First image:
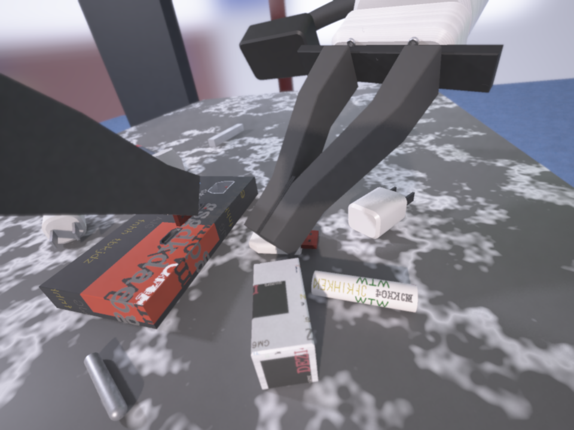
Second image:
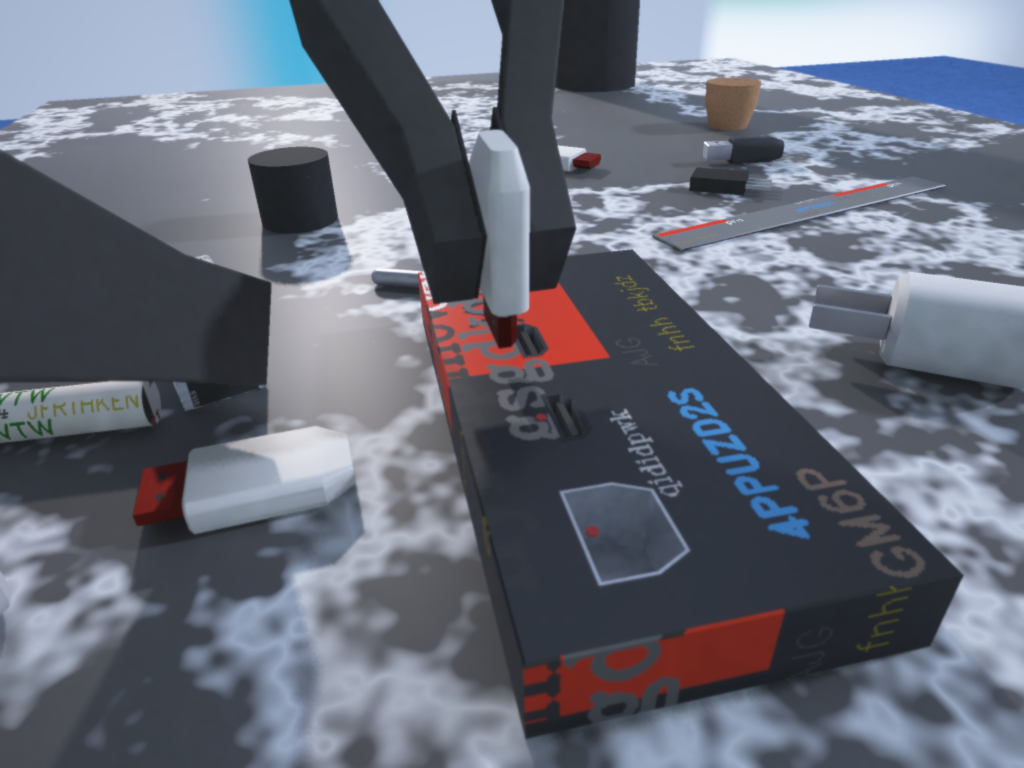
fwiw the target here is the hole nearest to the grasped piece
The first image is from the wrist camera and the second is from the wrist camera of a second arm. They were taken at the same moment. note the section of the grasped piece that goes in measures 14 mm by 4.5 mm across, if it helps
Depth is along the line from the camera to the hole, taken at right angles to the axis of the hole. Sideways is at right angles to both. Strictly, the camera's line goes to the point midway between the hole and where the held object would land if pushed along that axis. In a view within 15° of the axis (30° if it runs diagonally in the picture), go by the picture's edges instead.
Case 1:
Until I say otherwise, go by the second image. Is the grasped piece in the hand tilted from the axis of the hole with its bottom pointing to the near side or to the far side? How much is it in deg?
3° to the far side
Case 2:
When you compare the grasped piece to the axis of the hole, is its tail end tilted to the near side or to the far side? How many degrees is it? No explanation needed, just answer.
3° to the near side
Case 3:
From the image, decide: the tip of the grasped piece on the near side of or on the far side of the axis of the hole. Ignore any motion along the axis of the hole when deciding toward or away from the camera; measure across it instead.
near side
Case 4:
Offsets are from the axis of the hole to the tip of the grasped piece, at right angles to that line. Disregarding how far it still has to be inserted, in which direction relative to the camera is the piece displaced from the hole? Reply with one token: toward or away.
toward
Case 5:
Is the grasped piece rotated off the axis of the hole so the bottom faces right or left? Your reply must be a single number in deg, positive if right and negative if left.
-1
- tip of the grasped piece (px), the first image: [184, 220]
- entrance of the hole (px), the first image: [170, 235]
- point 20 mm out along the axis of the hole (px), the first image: [157, 206]
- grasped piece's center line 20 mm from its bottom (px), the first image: [174, 188]
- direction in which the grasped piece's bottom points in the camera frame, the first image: [0.10, 0.87, 0.48]
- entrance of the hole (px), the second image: [528, 339]
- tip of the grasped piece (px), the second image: [501, 330]
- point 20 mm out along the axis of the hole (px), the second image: [528, 257]
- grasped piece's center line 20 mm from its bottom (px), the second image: [499, 243]
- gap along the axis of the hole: 6.7 mm
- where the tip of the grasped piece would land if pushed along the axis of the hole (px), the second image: [502, 358]
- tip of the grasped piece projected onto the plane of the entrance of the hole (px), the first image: [188, 229]
